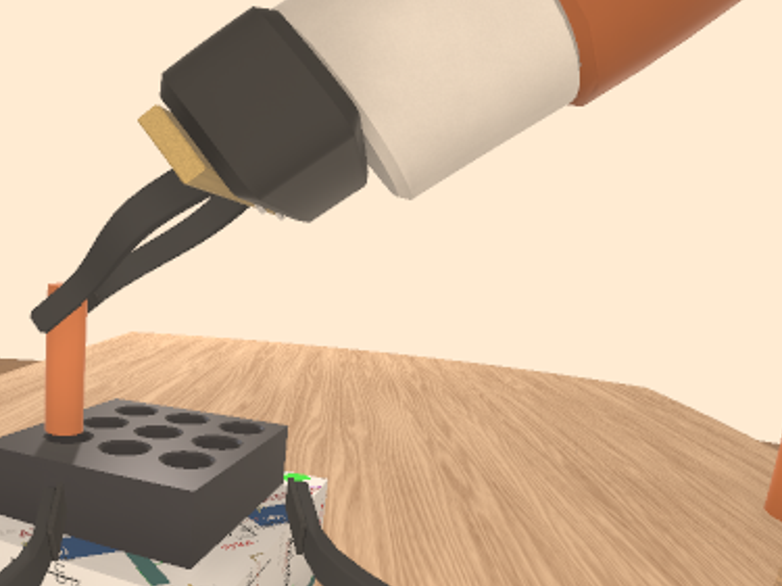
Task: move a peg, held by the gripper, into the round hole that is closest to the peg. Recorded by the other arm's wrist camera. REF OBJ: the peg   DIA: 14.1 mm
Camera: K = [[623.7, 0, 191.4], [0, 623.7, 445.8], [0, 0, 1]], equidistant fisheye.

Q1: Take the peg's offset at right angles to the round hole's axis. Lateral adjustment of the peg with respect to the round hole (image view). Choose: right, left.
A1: Right
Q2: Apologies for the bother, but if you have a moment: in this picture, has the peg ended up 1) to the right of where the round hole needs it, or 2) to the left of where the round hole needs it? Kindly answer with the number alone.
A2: 2
